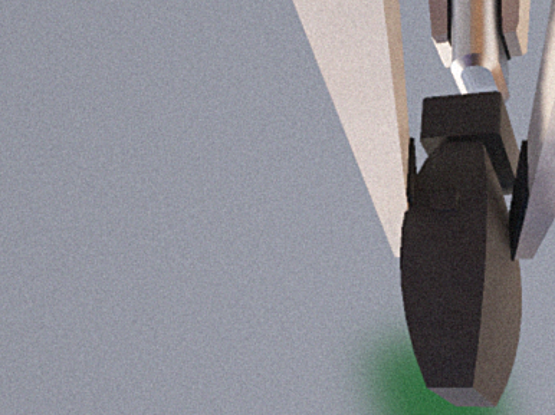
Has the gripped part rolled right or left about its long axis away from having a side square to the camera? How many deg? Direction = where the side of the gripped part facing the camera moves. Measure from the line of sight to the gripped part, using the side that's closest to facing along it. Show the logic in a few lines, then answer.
Across its leading end, its midline runs from [438, 131] to [512, 126]
Square to the camera, that would run from [437, 127] to [512, 130]
So it's rolled about 13° left
Answer: 13° left
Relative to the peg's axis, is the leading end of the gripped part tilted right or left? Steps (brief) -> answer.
Leading end at [474, 128]
50 mm back along its center line: [466, 340]
If it were straight, that would be at [476, 339]
The difference has a component of 10.8 px left
At about 4.8 px/mm, that's 10.8 / 4.8 = 2.3 mm
Its tail end leans asin(2.3 / 50) = 3° that way, so its leading end points right
Answer: Right
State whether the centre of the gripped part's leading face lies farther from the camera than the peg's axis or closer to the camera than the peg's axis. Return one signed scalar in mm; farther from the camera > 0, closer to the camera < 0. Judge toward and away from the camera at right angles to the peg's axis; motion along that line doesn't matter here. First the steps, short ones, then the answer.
Leading end at [474, 128], peg at [481, 89]
Gap along the axis ≈ 15.4 mm
Pushed straight on, it lands at [474, 72]
Its miss has a component of 17.6 px closer to the camera
Scale that way ≈ 2.38 px/mm
Offset = 17.6 / 2.38 = 7.4 mm
Answer: -7.4
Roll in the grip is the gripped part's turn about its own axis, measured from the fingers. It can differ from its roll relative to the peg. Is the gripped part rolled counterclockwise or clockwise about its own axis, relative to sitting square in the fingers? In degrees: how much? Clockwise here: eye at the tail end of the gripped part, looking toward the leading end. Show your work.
Across its leading end, its midline runs from [438, 131] to [512, 126]
Square in the fingers, that would run from [437, 127] to [512, 130]
So it's rolled about 14° counterclockwise
Answer: 14° counterclockwise
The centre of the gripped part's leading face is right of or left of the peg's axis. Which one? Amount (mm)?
1.7 mm left
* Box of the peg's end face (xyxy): [460, 65, 501, 111]
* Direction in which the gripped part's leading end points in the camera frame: [0.05, -0.95, 0.32]
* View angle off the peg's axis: 57°
